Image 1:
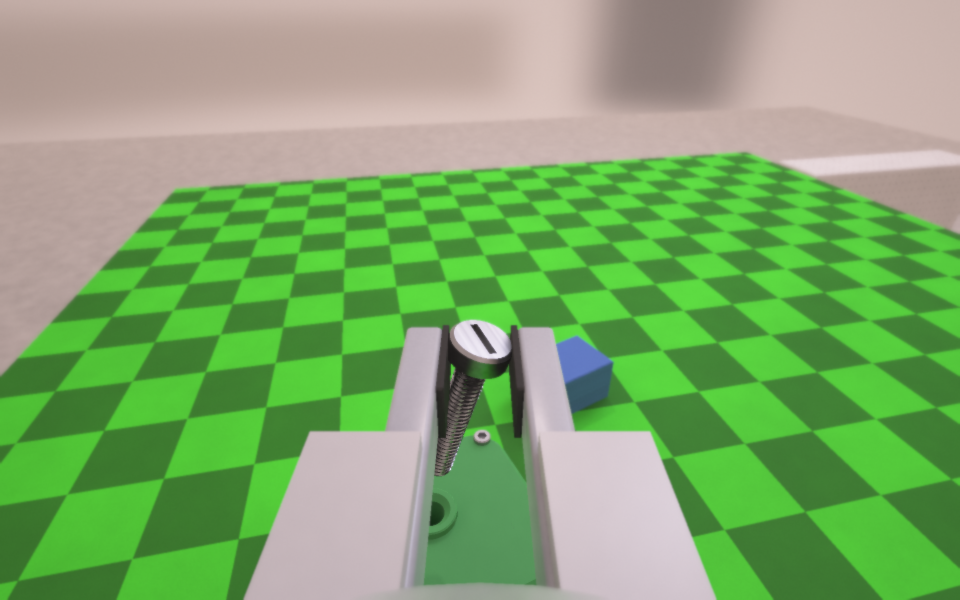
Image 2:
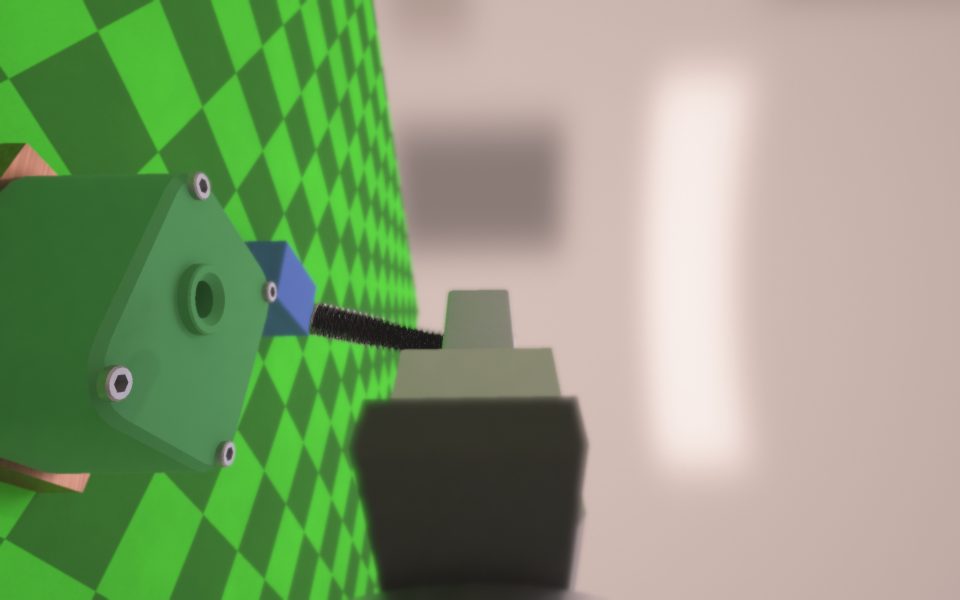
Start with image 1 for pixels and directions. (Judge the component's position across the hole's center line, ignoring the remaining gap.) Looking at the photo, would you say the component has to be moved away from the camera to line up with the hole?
Yes

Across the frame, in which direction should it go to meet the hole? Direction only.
left

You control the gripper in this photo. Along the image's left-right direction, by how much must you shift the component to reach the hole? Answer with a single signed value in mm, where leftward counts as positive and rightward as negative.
+2.8 mm

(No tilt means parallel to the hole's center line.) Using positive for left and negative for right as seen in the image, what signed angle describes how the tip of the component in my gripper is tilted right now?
16°

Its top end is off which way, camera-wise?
Toward the camera.

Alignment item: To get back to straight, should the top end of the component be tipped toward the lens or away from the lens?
The top end should be tipped 4° away from the lens.

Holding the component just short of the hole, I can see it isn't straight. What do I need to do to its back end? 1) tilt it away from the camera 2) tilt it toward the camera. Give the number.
1
